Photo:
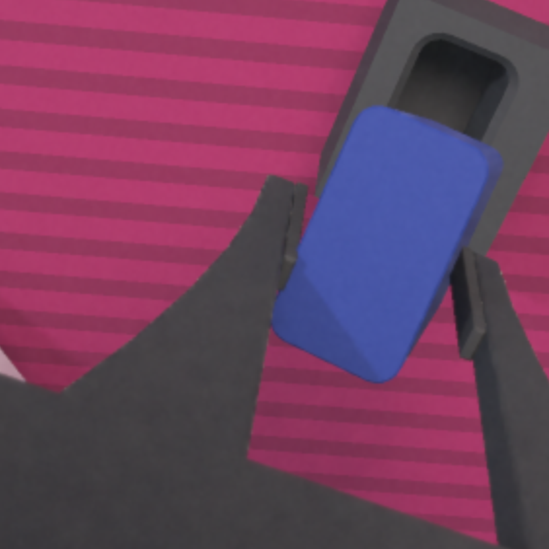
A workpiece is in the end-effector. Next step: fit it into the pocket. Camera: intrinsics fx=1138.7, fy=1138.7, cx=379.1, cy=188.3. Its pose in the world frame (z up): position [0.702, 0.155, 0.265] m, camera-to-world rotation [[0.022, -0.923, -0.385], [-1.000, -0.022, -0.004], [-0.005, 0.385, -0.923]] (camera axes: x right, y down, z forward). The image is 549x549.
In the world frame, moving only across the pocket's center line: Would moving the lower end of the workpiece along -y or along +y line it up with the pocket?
-y
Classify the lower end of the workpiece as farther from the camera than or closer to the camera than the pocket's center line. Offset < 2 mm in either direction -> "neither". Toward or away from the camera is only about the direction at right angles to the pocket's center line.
neither
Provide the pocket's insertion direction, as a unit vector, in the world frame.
[0.00, 0.00, -1.00]
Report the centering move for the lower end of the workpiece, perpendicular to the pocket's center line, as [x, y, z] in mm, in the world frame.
[0.8, -4.7, 0.0]
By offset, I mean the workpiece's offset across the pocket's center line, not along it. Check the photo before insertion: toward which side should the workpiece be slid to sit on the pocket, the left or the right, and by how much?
The right, 4.8 mm
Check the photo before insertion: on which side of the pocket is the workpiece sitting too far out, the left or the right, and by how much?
The left, 4.8 mm
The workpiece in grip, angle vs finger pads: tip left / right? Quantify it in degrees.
right, 14.9 degrees
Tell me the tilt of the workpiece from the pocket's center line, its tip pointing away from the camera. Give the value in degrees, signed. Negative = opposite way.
21.4
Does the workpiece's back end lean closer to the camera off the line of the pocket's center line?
yes
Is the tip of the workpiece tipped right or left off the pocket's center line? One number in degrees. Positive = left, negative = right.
-5.2
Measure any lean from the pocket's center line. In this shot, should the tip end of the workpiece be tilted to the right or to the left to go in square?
It should be tilted to the left.
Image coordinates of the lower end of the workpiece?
[424, 216]
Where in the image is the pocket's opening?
[439, 125]
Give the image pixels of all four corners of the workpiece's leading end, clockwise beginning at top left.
[416, 112], [509, 154], [433, 320], [342, 277]
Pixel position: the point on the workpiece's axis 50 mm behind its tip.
[390, 237]
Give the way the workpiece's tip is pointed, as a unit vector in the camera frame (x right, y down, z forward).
[0.14, -0.03, 0.99]
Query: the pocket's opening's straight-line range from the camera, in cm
25.3 cm
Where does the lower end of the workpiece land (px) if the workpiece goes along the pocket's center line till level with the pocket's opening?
[418, 128]
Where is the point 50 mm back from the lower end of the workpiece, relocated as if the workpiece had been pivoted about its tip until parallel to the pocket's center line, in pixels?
[436, 360]
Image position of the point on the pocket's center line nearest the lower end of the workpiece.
[451, 213]
